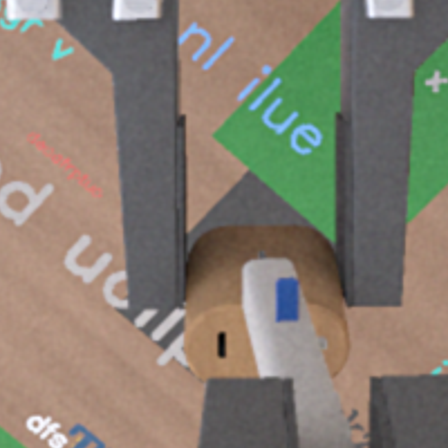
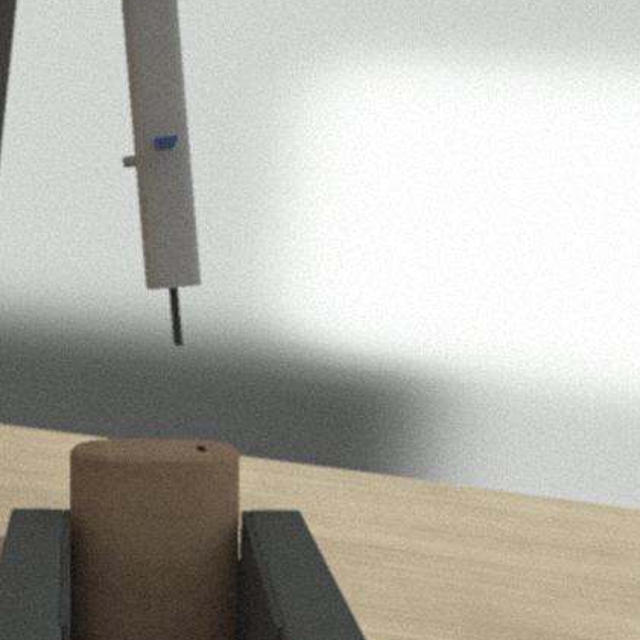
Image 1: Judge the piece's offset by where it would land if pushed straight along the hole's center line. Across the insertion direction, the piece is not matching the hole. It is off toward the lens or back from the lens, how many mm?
Toward the lens, 19.5 mm.
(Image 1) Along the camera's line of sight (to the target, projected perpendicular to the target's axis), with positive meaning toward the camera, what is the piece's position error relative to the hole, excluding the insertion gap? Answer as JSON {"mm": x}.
{"mm": 19.5}
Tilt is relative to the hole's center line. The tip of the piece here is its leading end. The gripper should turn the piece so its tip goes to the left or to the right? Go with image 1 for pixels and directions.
So the tip goes to the right.
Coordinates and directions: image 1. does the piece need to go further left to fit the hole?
yes
